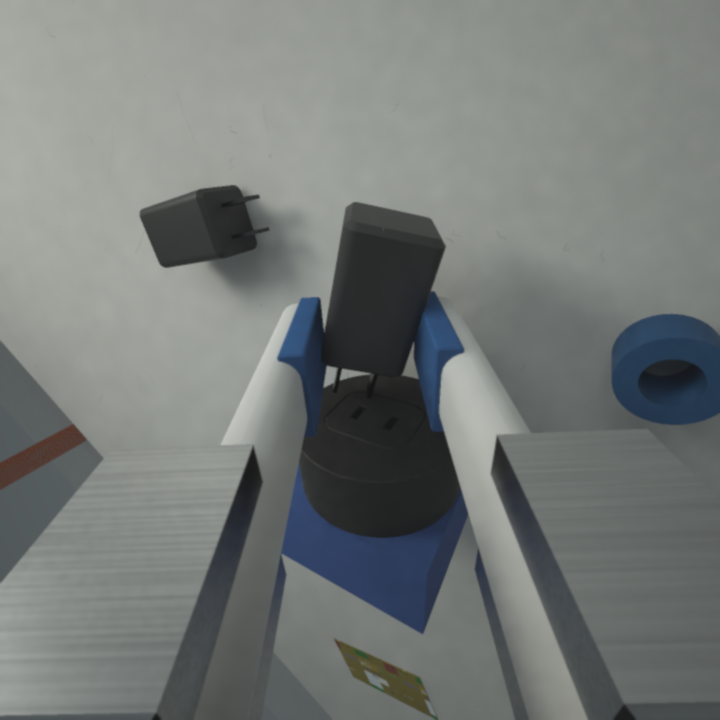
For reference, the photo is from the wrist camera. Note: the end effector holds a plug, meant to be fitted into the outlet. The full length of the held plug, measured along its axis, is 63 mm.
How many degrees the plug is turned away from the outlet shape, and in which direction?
30° counterclockwise
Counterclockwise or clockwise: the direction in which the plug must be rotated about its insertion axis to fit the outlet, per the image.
clockwise
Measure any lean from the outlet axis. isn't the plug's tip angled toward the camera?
no
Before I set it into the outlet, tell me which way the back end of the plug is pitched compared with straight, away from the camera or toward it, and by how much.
Toward the camera by 7°
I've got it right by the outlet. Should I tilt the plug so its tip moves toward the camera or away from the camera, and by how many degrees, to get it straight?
Tip toward the camera, 7°
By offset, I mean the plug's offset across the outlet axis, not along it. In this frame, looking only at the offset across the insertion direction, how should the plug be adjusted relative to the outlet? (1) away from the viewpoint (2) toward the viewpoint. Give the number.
2
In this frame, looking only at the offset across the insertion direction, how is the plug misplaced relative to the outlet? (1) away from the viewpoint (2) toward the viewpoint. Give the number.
1
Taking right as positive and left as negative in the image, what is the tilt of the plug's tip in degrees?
-14°
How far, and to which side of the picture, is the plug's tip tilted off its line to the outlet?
14° to the left
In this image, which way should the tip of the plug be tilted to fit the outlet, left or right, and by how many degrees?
Right, 14 degrees
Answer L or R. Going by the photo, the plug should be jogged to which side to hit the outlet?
R
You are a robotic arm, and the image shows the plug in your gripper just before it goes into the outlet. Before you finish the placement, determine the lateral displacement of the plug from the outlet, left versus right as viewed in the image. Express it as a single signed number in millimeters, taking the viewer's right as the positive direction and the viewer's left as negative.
-7.6 mm
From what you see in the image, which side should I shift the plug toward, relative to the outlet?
The right
